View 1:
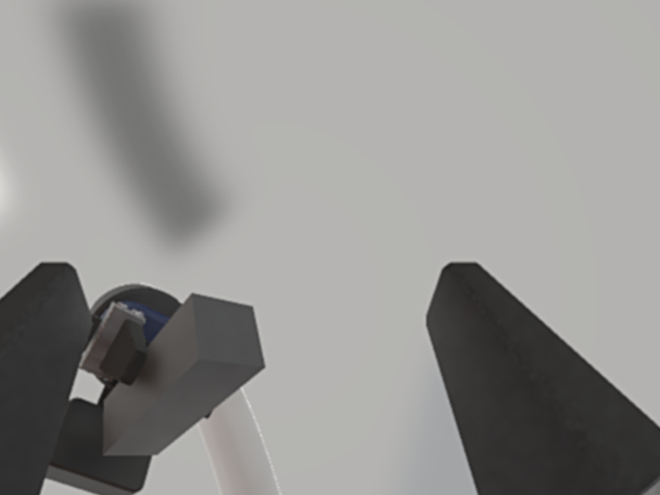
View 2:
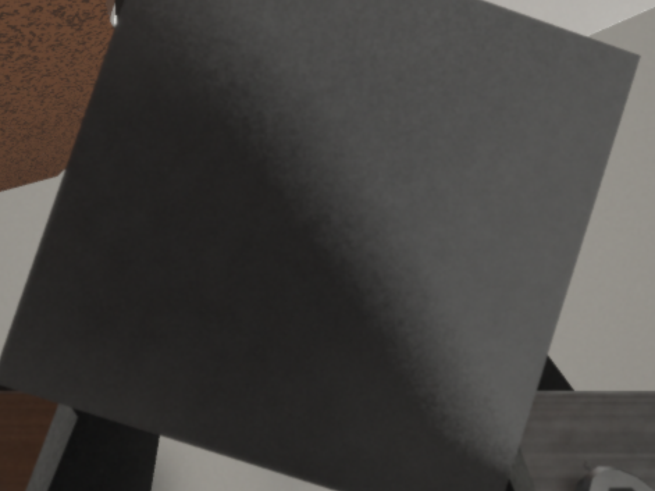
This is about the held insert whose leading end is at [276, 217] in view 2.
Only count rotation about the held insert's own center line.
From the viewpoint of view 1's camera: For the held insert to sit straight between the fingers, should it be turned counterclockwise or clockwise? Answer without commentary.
clockwise
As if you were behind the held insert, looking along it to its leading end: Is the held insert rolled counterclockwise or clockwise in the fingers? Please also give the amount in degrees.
clockwise, 18.4°
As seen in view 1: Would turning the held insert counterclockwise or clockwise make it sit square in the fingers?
clockwise
